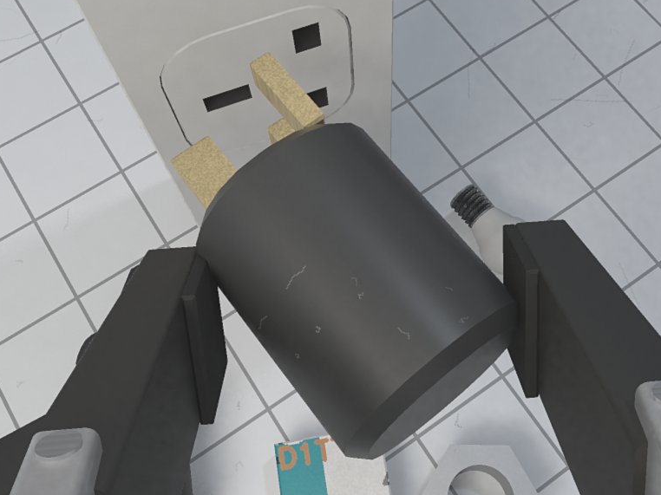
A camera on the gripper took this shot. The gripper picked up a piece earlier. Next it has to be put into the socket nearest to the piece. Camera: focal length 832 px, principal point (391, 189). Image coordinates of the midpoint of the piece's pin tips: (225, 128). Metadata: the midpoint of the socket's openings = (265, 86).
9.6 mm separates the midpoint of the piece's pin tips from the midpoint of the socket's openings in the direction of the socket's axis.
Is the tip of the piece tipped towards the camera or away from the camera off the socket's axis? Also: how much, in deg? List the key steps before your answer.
If it were straight, the piece would be seen about 60° from end-on
It's seen about 60° from end-on
Its rear end leans 60 - 60 = 0°
Answer: 0°

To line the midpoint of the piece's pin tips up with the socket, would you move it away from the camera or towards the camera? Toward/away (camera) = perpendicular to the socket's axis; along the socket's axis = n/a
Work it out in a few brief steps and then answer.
Tip at (225, 128), socket at (265, 86)
Gap along the axis ≈ 9.6 mm
Pushed straight in, it lands at (210, 86)
Its miss has a component of 17.9 px towards the camera
Scale that way ≈ 2.92 px/mm
Offset = 17.9 / 2.92 = 6.1 mm
Answer: Away

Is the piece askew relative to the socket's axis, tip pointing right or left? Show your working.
Tip at (225, 128)
50 mm back along its center line: (400, 340)
If it were straight, that would be at (318, 389)
The difference has a component of 94.3 px right
At about 6.33 px/mm, that's 94.3 / 6.33 = 14.9 mm
Its rear end leans asin(14.9 / 50) = 17° that way, so its tip points left
Answer: Left

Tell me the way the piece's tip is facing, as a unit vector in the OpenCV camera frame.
[-0.63, -0.71, 0.33]

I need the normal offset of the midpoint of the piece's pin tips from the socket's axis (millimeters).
11.4 mm
